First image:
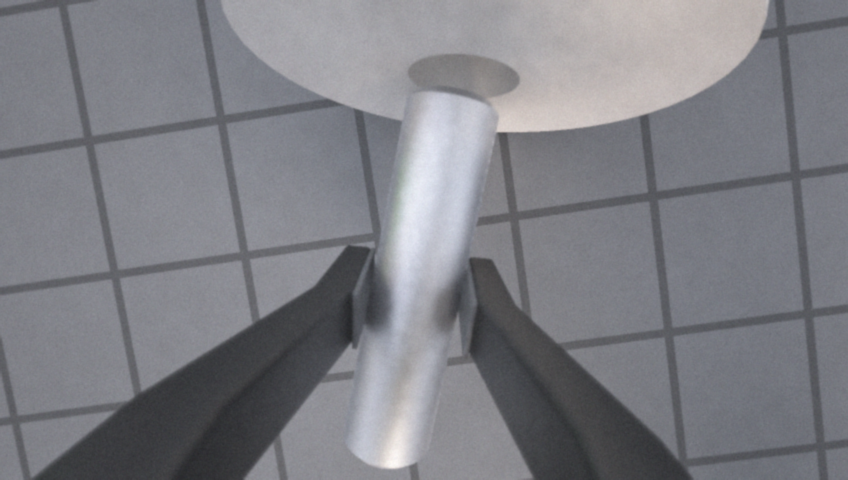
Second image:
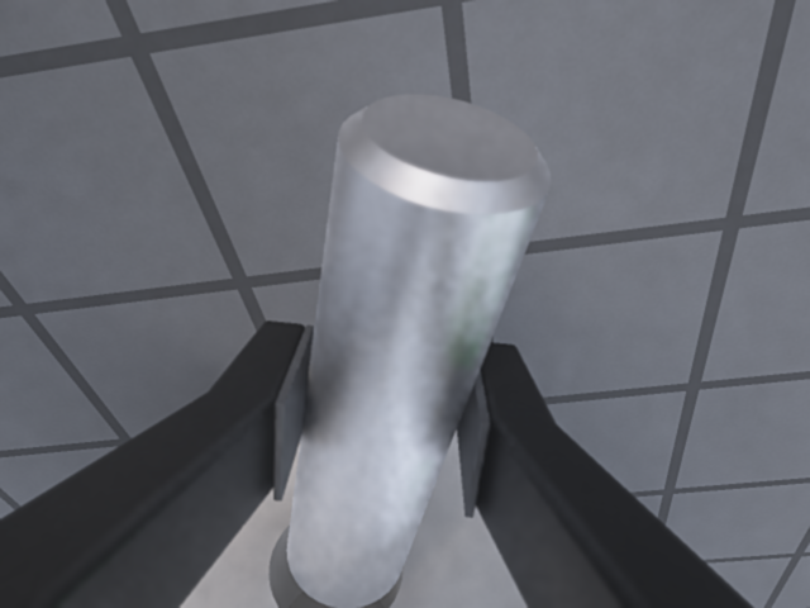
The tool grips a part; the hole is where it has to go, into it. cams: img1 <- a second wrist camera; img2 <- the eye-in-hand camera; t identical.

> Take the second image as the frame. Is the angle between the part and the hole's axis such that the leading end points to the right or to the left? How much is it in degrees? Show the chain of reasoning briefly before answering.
Leading end at (345, 553)
50 mm back along its center line: (391, 369)
If it were straight, that would be at (352, 373)
The difference has a component of 39.0 px to the right
At about 7.69 px/mm, that's 39.0 / 7.69 = 5.1 mm
Its back end leans asin(5.1 / 50) = 6° that way, so its leading end points to the left
Final answer: left, 6 degrees
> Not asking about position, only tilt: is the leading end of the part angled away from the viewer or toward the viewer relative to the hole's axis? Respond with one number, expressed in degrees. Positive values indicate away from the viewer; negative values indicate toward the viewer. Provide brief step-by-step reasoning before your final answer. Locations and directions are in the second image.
Leading end at (345, 553)
50 mm back along its center line: (391, 369)
If it were straight, that would be at (352, 373)
The difference has a component of 6.3 px away from the viewer
At about 5.82 px/mm, that's 6.3 / 5.82 = 1.1 mm
Its back end leans asin(1.1 / 50) = 1° that way, so its leading end points toward the viewer
Final answer: -1
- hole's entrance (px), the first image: (463, 79)
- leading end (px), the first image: (454, 100)
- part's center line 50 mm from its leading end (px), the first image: (411, 311)
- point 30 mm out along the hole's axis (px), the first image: (449, 212)
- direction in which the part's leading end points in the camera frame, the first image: [0.20, -0.98, -0.09]
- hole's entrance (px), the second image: (336, 565)
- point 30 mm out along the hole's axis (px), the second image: (338, 478)
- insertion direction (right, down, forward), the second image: [-0.09, 0.73, 0.68]
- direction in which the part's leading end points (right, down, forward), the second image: [-0.19, 0.74, 0.65]
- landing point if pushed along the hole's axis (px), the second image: (344, 565)
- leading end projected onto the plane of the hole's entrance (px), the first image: (456, 78)
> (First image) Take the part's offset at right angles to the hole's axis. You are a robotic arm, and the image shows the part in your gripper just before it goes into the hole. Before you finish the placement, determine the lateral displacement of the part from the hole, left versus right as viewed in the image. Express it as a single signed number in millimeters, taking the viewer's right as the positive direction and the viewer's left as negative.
-1.5 mm
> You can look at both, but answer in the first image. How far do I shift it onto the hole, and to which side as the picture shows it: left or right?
1.5 mm to the right
